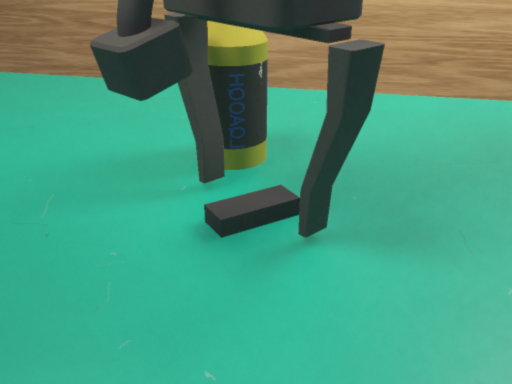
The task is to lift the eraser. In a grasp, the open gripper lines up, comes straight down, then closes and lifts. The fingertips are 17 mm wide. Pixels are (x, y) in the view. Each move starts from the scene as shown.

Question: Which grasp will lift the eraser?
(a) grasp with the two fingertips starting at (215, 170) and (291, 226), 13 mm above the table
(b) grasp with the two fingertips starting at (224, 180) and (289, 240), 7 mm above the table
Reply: (b)
